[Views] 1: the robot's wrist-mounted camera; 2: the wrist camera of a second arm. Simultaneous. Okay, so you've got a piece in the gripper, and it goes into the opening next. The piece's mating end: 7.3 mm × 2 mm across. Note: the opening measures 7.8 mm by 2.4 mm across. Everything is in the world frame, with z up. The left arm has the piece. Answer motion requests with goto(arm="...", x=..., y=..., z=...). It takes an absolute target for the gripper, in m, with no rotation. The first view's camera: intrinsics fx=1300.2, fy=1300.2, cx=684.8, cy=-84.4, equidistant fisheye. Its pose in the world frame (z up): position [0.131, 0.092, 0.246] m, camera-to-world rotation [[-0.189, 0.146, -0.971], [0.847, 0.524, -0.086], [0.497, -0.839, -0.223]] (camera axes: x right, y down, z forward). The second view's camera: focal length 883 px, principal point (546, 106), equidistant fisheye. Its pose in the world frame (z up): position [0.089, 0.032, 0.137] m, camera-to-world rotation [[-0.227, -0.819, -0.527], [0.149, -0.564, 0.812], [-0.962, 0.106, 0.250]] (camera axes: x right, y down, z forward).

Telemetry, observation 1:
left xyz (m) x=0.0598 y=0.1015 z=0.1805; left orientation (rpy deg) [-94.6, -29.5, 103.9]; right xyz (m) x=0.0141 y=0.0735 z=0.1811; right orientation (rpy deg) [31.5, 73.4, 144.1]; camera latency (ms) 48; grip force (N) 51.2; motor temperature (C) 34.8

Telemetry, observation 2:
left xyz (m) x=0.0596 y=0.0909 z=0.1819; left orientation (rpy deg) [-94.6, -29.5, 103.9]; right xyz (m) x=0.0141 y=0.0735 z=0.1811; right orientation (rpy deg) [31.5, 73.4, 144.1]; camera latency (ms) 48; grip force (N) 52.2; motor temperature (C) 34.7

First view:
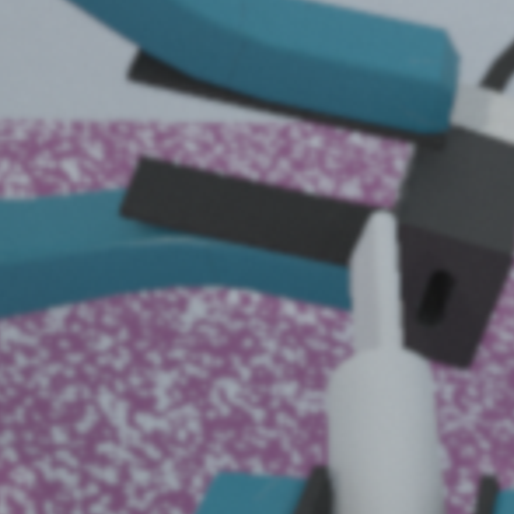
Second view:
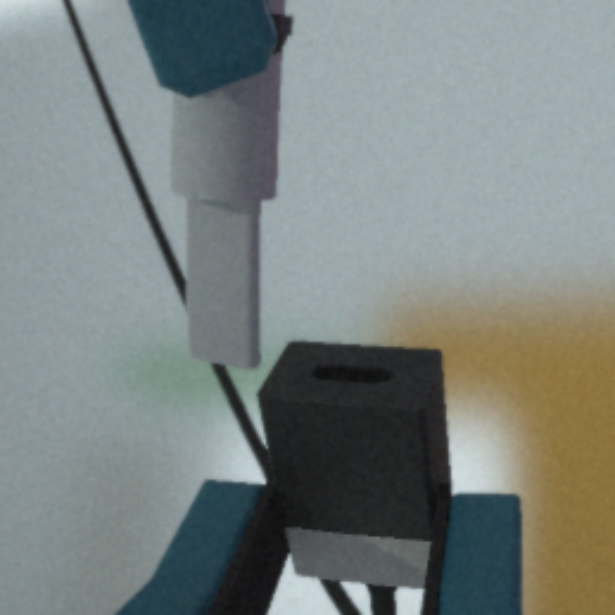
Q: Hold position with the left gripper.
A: goto(arm="left", x=0.0596, y=0.0909, z=0.1819)
